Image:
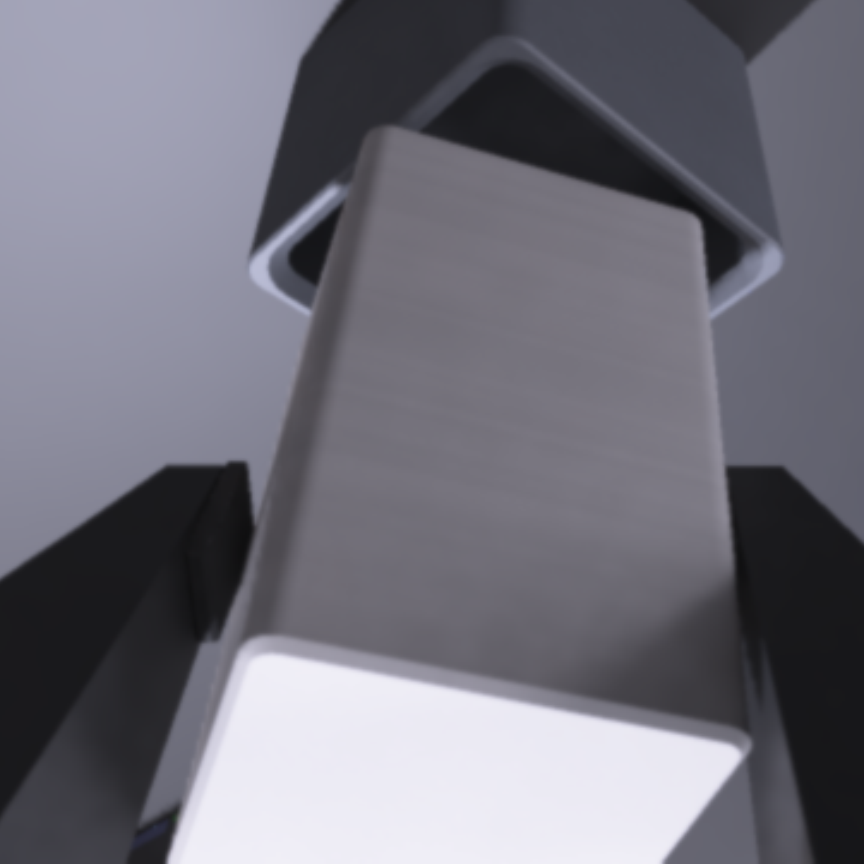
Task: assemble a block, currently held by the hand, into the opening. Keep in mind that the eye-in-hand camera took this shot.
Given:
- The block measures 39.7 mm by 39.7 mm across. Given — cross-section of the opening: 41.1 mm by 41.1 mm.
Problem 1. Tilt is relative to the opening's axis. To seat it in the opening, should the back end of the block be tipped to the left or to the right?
right
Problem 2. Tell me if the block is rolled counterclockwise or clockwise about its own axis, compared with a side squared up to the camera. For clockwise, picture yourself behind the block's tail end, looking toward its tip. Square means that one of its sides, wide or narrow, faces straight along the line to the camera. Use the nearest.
clockwise
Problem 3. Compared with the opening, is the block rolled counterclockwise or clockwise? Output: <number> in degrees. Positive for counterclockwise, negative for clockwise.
+25
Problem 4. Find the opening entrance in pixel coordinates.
(517, 267)
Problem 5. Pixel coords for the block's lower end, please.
(492, 291)
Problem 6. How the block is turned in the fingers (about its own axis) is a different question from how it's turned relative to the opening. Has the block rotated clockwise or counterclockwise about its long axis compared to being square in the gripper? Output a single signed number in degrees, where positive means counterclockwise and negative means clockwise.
-20
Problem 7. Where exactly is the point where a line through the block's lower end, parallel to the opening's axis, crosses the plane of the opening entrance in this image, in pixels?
(493, 284)
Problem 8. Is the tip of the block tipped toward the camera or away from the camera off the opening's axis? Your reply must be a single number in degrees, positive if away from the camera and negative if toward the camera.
+2
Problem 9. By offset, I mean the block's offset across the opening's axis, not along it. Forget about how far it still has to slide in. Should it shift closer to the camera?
Yes
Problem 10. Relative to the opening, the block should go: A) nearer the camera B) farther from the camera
A
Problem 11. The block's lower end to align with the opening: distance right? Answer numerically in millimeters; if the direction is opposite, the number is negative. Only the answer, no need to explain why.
+2.9
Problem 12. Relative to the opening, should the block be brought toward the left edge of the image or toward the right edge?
It should be brought toward the right edge.
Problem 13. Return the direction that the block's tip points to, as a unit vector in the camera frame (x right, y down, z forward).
[-0.01, -0.61, 0.79]
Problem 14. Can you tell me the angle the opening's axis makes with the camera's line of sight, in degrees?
42°
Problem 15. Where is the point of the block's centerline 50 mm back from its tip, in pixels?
(457, 652)
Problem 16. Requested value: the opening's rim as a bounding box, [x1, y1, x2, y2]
[272, 62, 759, 429]
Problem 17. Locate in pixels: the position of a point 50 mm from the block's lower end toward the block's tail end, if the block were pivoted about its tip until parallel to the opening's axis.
(475, 663)
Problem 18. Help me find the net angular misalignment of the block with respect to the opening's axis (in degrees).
3°
